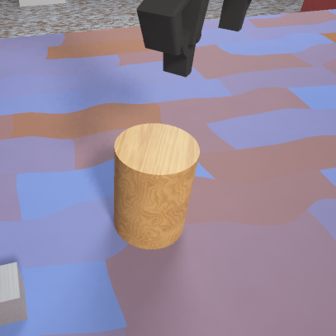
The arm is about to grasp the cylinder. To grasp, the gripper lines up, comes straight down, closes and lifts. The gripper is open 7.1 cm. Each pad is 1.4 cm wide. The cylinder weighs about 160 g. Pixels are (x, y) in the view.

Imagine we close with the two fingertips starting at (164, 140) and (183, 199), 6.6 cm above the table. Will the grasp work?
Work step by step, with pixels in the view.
Way in: clear.
The fingers overlap it by 2.0 cm from their tips.
Width at the pads: 6.0 cm
Once gripped, the pads press on it about 15° from head-on.
Weight: about 160 g
Center of mass: (152, 187), 1.5 cm horizontally from the middle of where it's gripped
The pads can hold that.
Answer: Yes.
